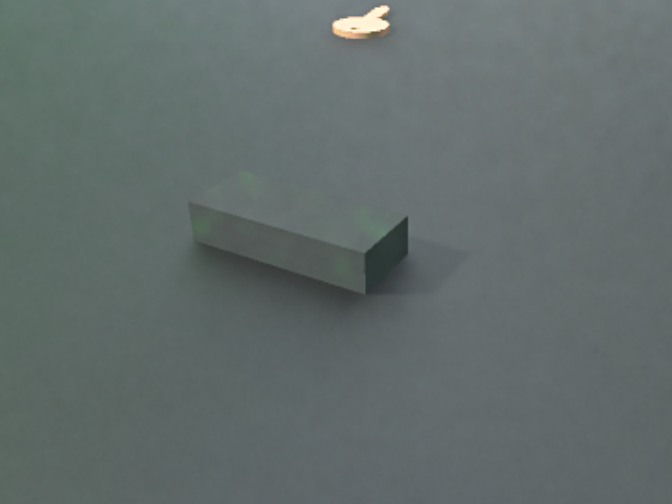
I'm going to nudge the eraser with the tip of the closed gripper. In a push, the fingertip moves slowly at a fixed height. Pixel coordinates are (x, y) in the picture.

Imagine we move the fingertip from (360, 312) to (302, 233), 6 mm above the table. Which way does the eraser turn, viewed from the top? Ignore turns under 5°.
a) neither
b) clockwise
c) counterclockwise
c
